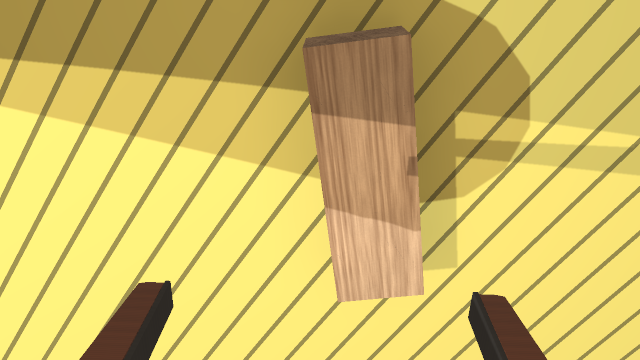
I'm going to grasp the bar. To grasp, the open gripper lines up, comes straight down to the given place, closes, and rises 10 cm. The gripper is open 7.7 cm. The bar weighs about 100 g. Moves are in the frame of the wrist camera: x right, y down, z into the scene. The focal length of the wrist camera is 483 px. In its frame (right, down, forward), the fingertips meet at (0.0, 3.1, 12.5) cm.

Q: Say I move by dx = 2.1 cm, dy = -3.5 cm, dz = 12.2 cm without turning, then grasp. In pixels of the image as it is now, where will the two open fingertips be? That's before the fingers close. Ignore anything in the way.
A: (285, 170) and (436, 175)

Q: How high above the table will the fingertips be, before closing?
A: 0.6 cm

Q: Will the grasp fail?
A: No

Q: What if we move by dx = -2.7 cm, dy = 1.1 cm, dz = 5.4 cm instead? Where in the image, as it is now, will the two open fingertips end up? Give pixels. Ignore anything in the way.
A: (145, 288) and (352, 295)

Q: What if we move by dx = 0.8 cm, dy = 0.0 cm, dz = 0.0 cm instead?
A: (204, 293) and (502, 304)

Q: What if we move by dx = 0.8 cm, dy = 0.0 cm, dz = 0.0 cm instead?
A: (201, 294) and (499, 305)

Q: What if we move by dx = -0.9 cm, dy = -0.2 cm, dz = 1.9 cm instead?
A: (160, 272) and (418, 282)
